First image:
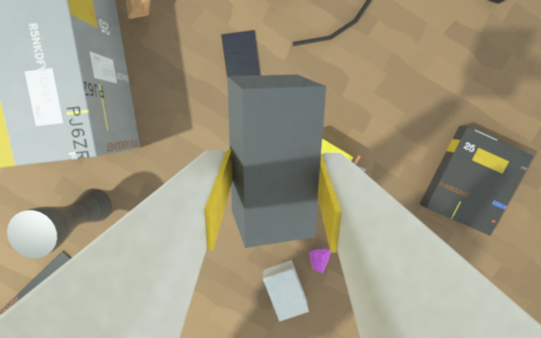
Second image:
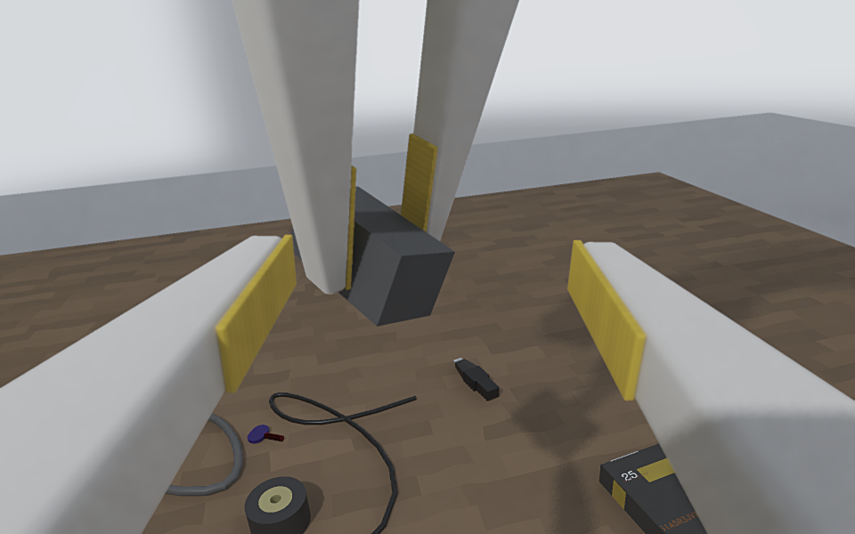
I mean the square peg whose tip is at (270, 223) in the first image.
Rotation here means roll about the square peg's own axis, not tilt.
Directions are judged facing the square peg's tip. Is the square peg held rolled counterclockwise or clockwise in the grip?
clockwise
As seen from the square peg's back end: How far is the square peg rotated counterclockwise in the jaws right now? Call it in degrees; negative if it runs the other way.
17
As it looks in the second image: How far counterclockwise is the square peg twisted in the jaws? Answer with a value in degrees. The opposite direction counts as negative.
-17
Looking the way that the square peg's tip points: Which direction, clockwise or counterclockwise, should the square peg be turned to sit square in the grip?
clockwise
